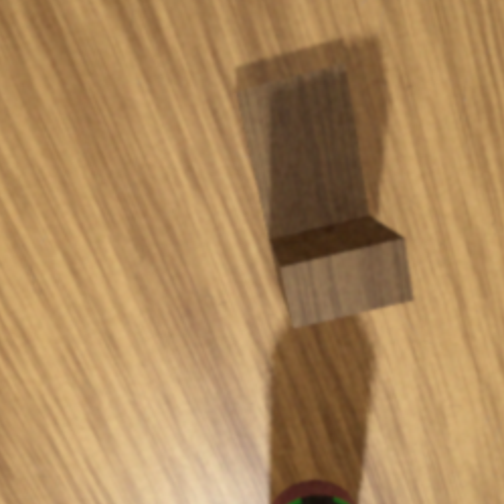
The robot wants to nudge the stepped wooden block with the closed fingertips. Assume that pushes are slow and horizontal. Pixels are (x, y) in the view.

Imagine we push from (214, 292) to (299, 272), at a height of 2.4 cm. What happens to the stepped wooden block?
It slides, and turns counterclockwise by about 20° (seen from above).
